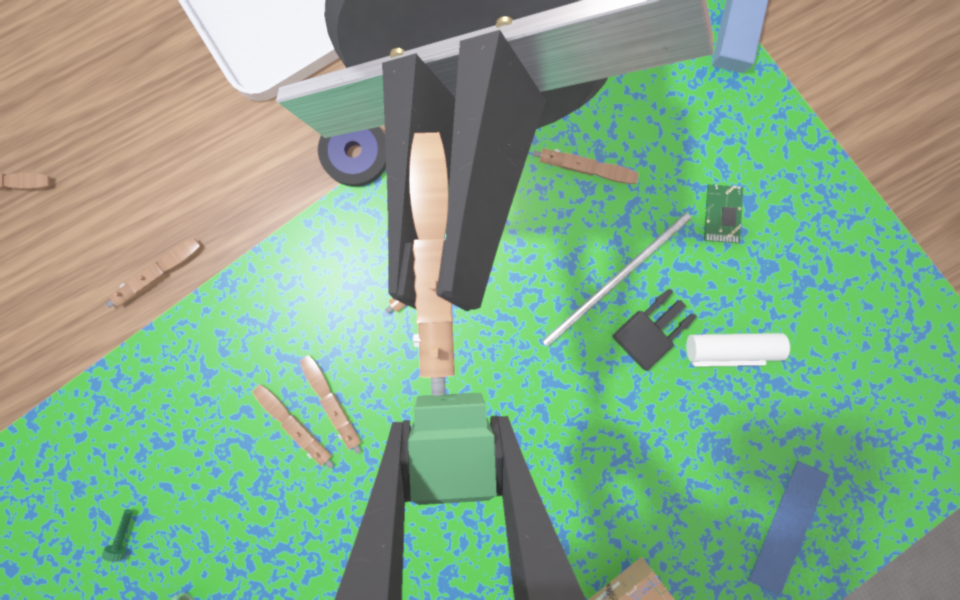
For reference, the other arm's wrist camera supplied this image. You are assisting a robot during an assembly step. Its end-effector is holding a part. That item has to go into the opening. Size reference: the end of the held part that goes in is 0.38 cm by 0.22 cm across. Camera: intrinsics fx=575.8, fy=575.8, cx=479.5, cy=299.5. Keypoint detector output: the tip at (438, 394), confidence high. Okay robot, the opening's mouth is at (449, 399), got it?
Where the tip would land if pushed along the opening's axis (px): (438, 400)
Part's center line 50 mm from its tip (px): (429, 198)

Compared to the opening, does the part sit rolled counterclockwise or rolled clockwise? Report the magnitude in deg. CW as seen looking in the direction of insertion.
Can't tell exactly from this view: somewhere between 15° clockwise and 17° counterclockwise. A closer look or another angle would help.

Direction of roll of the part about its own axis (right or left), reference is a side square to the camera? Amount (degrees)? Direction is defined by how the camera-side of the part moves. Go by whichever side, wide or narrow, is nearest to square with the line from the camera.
Unclear from this view: somewhere between 31° left and 1° right. A closer look or another angle would help.
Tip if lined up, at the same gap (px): (449, 393)
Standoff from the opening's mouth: 1.5 mm

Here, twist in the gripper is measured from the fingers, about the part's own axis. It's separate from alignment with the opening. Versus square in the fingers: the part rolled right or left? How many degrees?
Unclear from this view: probably between 19° right and 50° right. A closer look or another angle would help.
